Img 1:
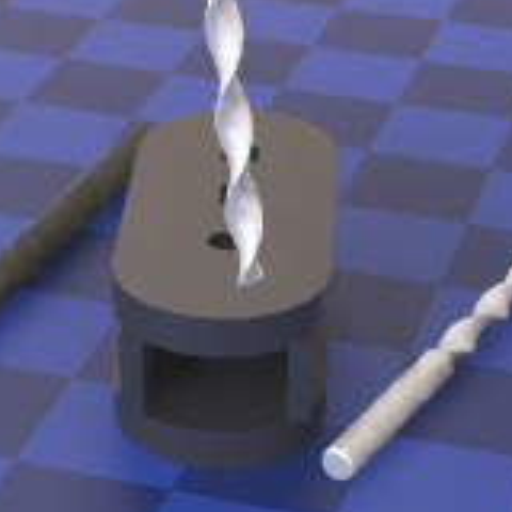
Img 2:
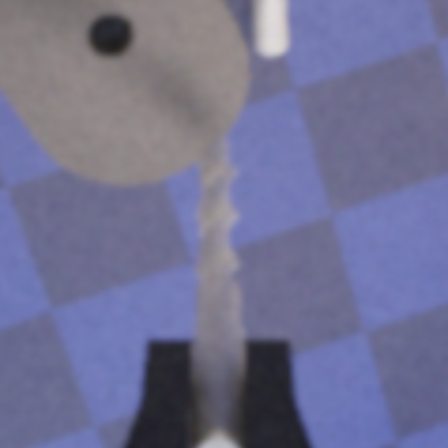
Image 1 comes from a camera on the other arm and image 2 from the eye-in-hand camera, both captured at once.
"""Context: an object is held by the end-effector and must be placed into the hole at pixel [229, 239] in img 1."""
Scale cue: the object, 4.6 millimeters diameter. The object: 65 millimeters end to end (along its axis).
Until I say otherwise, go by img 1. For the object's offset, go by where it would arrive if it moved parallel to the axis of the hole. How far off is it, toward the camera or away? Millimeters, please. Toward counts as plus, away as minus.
+19 mm
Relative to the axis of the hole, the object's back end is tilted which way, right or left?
Left
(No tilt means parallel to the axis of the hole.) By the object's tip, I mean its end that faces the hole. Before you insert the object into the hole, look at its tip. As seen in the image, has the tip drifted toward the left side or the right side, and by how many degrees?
The right side, 7 degrees
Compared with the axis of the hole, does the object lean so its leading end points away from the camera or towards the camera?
Towards
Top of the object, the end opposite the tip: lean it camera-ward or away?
Camera-ward
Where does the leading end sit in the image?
[250, 280]
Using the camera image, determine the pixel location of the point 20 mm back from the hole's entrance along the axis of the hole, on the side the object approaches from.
[231, 99]
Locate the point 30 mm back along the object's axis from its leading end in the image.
[224, 41]
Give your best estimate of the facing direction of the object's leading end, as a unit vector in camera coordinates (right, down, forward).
[0.11, 0.95, 0.28]
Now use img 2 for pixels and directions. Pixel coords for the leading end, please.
[218, 151]
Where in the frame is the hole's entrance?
[111, 36]
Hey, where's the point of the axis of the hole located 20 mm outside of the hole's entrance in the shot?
[134, 107]
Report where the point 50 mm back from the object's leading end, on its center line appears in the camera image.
[218, 364]
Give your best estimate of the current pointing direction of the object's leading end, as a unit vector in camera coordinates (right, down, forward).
[0.00, -0.29, 0.96]
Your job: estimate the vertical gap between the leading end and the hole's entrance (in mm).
4 mm
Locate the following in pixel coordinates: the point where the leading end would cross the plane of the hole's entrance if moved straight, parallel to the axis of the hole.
[211, 135]
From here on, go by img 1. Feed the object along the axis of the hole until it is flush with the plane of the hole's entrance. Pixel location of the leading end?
[250, 310]
